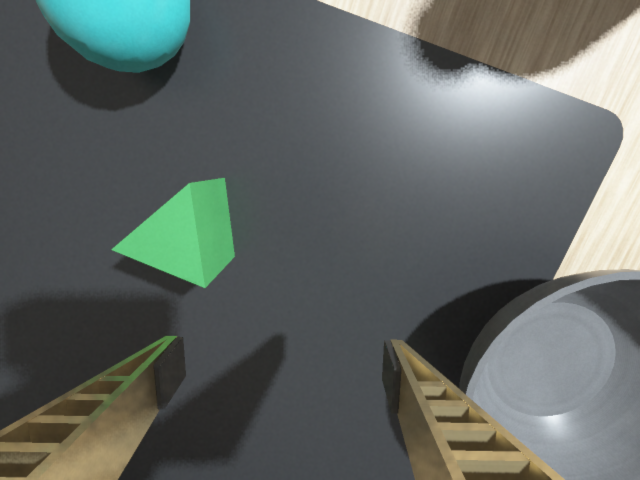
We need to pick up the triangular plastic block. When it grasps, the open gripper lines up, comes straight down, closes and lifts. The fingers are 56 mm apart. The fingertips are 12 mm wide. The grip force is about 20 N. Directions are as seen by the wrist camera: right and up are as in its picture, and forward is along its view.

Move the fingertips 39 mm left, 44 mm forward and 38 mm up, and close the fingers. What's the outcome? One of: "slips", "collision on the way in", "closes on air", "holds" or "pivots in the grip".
holds

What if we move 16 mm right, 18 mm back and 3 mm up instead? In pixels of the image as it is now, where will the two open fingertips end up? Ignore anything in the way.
[224, 367] and [465, 372]

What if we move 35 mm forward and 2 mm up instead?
[220, 320] and [366, 322]

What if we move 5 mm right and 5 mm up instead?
[204, 338] and [401, 341]

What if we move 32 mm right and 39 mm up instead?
[297, 219] and [494, 222]

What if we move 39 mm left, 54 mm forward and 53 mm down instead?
[141, 436] and [270, 439]

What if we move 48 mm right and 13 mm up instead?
[353, 310] and [551, 313]

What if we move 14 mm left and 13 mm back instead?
[109, 374] and [336, 378]
